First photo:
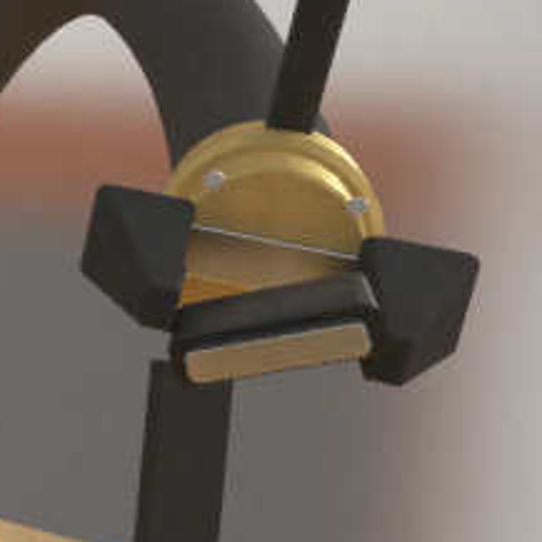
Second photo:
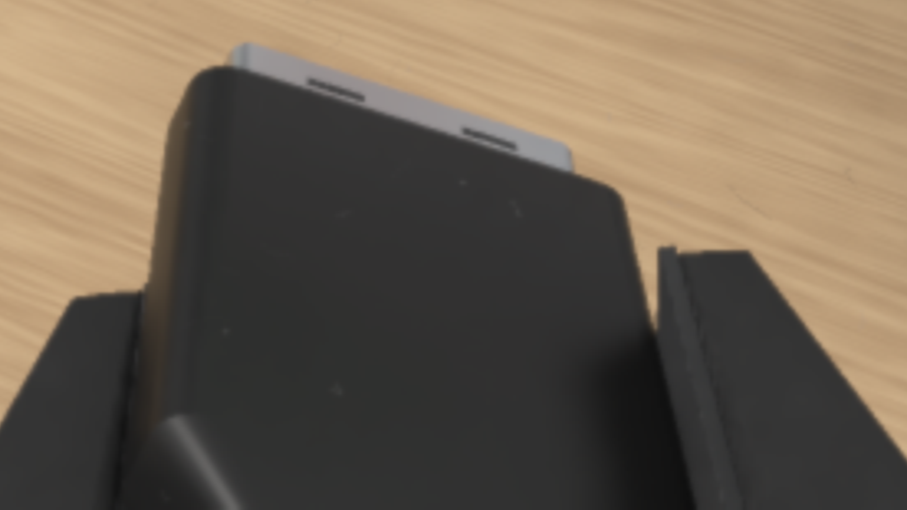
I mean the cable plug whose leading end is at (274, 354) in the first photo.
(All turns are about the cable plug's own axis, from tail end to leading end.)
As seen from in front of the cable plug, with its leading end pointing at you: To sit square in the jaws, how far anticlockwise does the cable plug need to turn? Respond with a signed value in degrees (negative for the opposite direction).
-26.7

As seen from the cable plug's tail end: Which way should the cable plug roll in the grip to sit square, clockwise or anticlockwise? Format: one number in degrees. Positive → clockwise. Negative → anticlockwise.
-26.7

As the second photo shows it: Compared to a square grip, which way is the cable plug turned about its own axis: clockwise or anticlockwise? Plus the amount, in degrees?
clockwise, 26.7°

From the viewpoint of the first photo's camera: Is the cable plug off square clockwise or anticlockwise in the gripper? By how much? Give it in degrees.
anticlockwise, 26.7°

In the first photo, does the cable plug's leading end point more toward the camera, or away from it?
toward
